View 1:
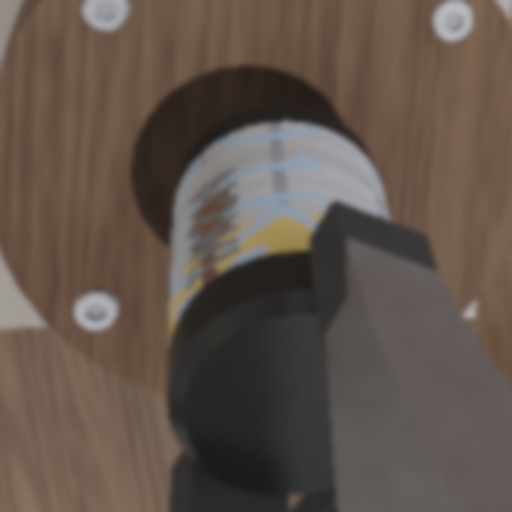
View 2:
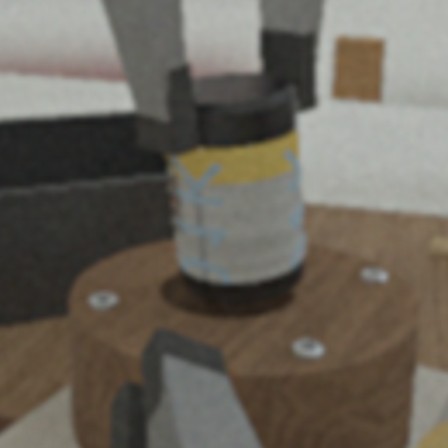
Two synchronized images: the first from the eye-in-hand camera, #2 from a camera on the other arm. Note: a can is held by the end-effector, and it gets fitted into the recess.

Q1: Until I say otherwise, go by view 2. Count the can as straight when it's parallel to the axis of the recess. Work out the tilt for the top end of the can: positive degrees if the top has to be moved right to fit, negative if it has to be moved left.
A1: +6°
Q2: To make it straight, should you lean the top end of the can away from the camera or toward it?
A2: away
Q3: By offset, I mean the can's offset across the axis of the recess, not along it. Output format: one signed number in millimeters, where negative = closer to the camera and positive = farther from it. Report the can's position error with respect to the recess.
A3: -3
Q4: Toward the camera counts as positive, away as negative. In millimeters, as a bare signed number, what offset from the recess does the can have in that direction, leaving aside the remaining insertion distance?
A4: 3
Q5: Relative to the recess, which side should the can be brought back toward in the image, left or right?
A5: Left
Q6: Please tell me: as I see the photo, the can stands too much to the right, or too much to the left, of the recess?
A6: Too much to the right
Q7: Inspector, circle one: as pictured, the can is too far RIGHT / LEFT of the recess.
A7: Right
